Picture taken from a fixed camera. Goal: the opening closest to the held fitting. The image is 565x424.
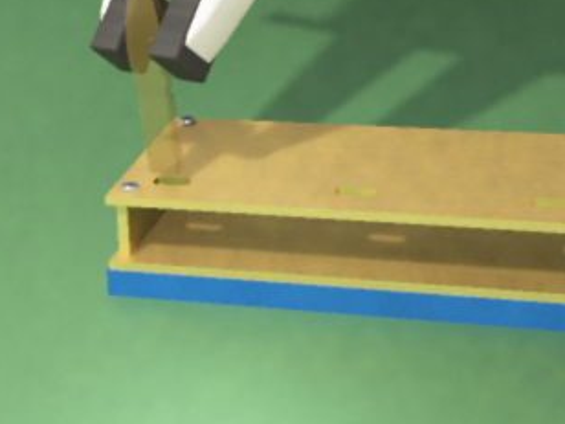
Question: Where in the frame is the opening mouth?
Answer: (172, 181)
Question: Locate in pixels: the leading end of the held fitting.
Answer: (166, 170)
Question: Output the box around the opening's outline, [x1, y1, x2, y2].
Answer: [151, 176, 193, 186]
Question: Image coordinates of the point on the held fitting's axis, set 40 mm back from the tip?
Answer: (147, 35)
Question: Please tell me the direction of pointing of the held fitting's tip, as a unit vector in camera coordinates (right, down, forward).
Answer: [0.15, 0.90, 0.40]
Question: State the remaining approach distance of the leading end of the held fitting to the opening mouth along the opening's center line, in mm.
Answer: 3 mm
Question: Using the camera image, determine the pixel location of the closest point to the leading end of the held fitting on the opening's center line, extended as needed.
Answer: (172, 171)
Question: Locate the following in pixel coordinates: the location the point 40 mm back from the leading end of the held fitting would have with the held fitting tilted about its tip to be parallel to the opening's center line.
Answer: (160, 33)
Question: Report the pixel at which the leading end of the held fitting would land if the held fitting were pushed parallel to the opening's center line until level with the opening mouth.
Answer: (167, 181)
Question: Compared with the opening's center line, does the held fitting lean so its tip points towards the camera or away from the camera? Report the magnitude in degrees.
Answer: Away, 1°
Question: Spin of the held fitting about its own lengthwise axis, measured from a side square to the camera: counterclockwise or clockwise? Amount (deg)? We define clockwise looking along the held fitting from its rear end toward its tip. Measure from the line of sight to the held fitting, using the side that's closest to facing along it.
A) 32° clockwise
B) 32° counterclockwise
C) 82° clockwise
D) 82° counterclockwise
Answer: A
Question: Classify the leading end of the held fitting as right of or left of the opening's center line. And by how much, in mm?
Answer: Left, 1 mm
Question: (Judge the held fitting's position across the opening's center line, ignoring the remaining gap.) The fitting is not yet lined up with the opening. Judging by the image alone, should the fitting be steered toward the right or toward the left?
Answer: Toward the right
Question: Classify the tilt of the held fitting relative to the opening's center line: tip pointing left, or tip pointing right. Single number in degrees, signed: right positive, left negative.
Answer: 5
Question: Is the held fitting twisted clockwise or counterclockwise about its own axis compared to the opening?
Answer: Clockwise
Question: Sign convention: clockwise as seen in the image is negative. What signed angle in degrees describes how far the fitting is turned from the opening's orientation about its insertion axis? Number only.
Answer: -13
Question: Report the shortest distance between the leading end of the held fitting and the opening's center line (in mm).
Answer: 2 mm
